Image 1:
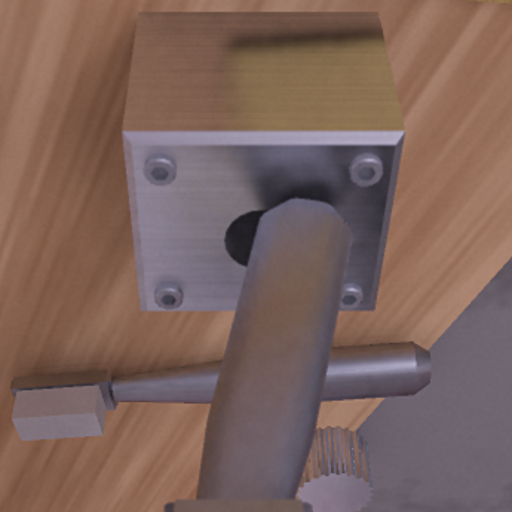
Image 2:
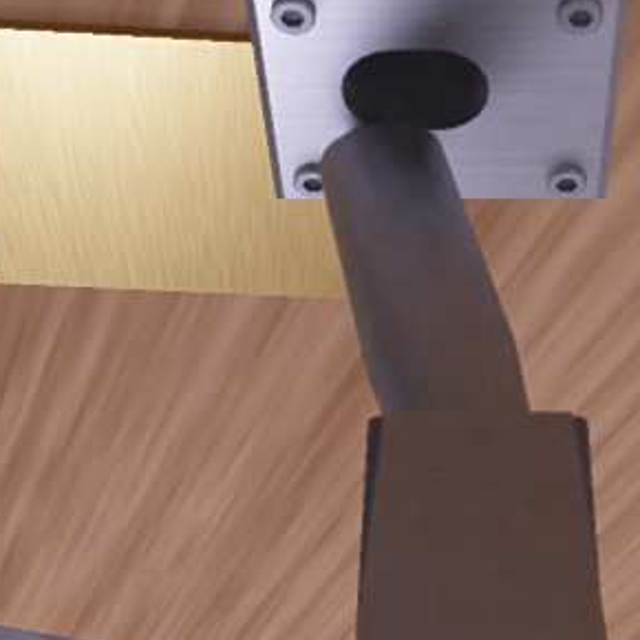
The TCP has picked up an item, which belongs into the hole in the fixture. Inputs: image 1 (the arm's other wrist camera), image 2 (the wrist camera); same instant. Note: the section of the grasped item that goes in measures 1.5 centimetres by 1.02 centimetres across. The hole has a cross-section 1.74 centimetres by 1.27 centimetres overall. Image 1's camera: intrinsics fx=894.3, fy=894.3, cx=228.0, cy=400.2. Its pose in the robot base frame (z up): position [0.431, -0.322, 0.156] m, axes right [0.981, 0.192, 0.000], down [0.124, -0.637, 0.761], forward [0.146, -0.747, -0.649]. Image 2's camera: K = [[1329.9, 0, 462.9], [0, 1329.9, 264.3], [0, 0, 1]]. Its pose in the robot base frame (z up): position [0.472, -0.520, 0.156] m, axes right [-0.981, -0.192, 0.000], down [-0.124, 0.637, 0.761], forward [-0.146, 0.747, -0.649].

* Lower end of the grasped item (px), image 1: (309, 213)
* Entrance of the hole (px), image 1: (276, 240)
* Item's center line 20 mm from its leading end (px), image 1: (286, 314)
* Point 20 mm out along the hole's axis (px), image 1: (281, 325)
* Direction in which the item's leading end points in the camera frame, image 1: [0.22, -0.85, 0.48]
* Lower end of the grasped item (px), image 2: (376, 145)
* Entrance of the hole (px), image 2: (415, 91)
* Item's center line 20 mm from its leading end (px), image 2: (406, 244)
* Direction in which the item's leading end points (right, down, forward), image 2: [-0.22, -0.61, 0.76]
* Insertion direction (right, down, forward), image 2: [0.00, -0.76, 0.65]
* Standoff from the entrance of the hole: 1.8 mm
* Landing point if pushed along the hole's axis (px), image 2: (376, 134)
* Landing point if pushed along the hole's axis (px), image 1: (308, 206)
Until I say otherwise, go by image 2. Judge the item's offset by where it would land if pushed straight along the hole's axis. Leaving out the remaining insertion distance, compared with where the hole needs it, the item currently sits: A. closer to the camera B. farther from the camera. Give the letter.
B
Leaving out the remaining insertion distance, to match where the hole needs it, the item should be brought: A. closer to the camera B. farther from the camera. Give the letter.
A
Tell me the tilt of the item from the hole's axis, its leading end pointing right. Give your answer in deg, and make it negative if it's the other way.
-12
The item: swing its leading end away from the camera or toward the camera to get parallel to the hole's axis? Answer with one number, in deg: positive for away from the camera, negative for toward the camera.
-12
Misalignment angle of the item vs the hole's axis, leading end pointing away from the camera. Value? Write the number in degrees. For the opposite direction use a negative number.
12
